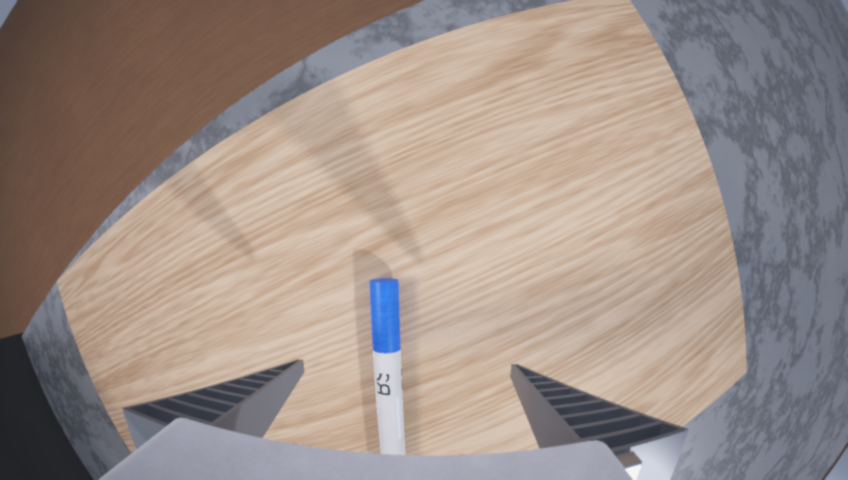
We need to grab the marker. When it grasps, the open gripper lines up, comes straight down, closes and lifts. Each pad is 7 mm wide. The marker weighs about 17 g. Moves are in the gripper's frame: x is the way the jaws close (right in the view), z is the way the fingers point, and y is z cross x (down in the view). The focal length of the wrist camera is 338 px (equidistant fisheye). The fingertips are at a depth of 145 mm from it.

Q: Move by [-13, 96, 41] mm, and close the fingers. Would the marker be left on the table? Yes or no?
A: No

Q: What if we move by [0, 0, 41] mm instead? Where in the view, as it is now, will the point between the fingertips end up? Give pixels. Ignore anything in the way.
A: [410, 342]

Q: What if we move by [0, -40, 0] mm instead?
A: [404, 286]

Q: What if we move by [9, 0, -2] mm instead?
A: [425, 374]

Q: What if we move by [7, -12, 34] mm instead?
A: [421, 325]
